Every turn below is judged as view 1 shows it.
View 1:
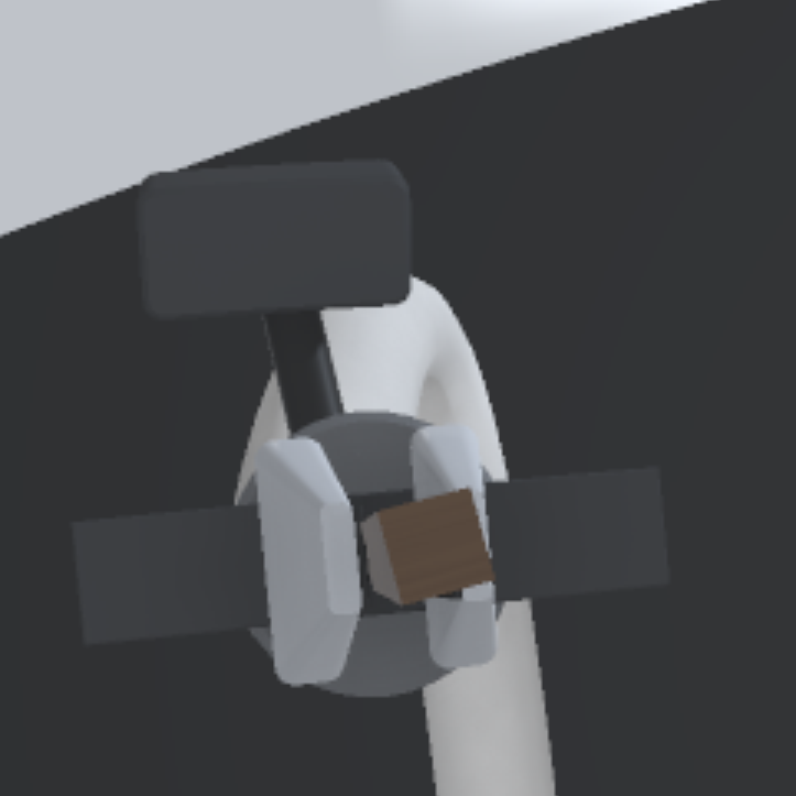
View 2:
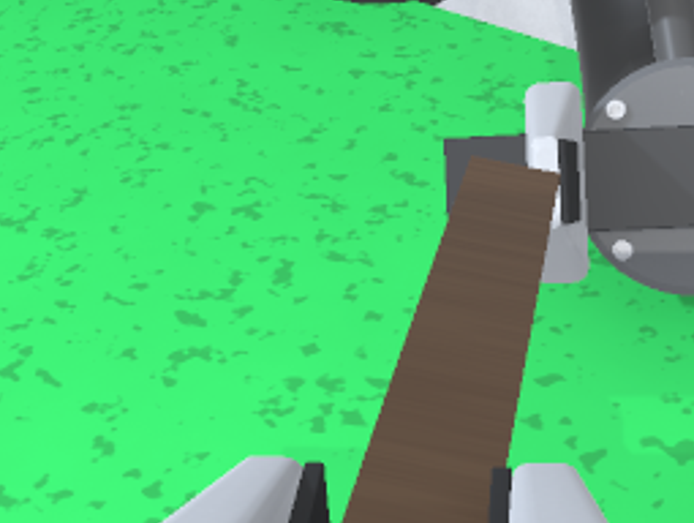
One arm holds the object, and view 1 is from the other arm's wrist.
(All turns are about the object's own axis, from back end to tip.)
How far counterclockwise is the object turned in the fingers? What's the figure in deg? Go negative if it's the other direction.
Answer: 10
